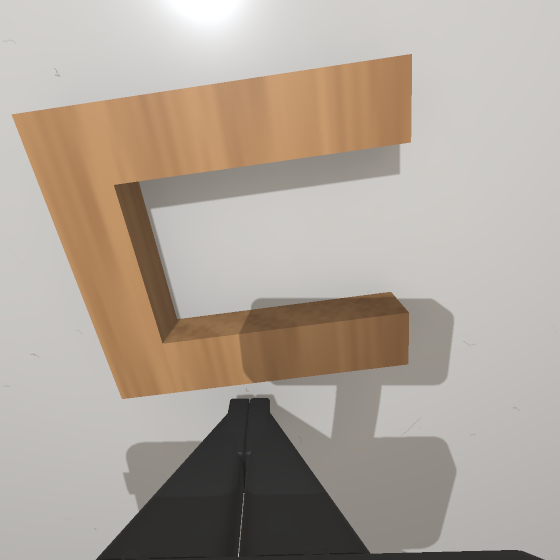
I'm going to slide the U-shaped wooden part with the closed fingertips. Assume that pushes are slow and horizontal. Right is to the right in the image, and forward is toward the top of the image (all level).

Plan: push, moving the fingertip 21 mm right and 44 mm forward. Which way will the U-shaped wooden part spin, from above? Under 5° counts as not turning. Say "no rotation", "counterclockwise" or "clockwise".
counterclockwise

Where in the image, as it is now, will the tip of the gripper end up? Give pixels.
(311, 308)

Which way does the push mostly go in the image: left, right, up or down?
up

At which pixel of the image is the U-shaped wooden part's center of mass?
(218, 253)

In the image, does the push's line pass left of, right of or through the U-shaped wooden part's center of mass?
Right of it
